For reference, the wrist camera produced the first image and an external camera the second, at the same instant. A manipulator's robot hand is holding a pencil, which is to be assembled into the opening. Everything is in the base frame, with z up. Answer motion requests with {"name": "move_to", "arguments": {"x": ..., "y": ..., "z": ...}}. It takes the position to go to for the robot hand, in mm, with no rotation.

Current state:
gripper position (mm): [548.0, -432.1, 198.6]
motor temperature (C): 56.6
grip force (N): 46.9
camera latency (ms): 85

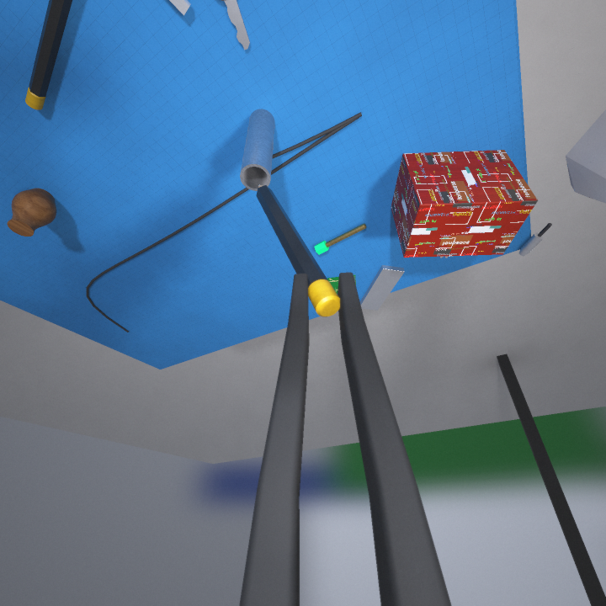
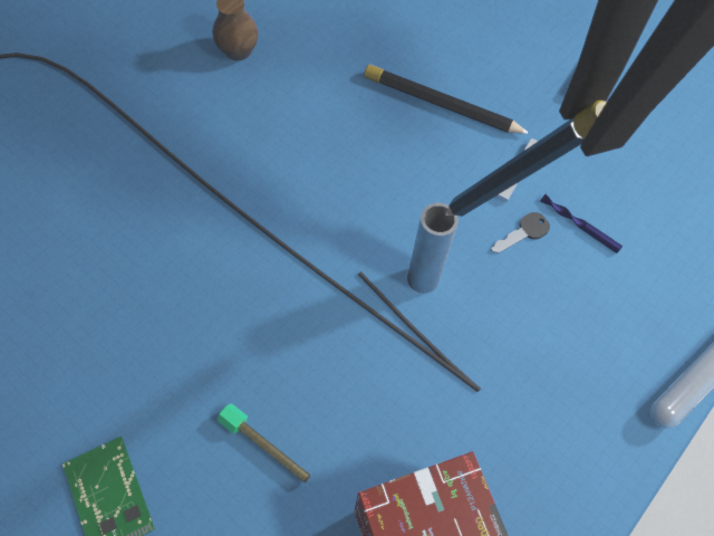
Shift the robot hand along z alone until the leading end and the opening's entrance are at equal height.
{"name": "move_to", "arguments": {"x": 548.0, "y": -432.1, "z": 188.0}}
